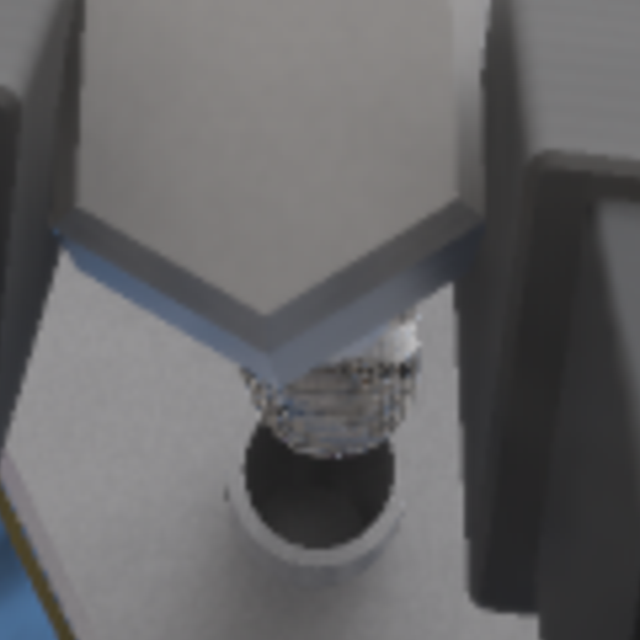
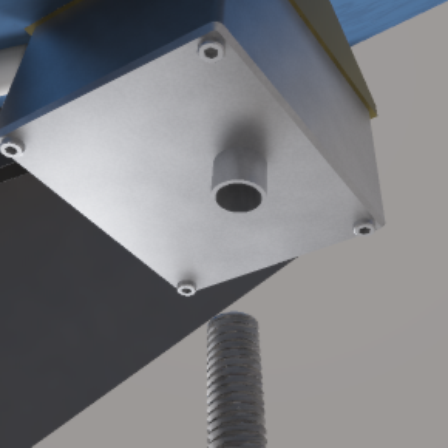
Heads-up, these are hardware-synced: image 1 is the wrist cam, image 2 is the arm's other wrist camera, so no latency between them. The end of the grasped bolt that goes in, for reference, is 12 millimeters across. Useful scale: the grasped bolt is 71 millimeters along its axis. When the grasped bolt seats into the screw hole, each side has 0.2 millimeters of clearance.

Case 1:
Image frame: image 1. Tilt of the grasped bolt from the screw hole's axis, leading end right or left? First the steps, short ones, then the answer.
Leading end at [334, 370]
50 mm back along its center line: [293, 202]
If it were straight, that would be at [369, 152]
The difference has a component of 75.3 px left
At about 19.46 px/mm, that's 75.3 / 19.46 = 3.9 mm
Its back end leans asin(3.9 / 50) = 4° that way, so its leading end points right
Answer: right

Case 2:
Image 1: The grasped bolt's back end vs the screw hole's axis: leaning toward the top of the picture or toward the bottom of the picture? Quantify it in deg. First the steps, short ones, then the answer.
Leading end at [334, 370]
50 mm back along its center line: [293, 202]
If it were straight, that would be at [369, 152]
The difference has a component of 49.2 px toward the bottom of the picture
At about 19.36 px/mm, that's 49.2 / 19.36 = 2.5 mm
Its back end leans asin(2.5 / 50) = 3° that way, so its leading end points toward the top of the picture
Answer: 3° down
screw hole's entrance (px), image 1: [319, 468]
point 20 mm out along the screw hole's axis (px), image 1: [327, 417]
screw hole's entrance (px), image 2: [238, 198]
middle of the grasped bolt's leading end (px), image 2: [232, 325]
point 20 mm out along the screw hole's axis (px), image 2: [235, 263]
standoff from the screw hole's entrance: 36.1 mm
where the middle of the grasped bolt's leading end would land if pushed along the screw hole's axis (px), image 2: [238, 198]
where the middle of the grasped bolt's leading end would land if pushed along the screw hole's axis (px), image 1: [318, 469]
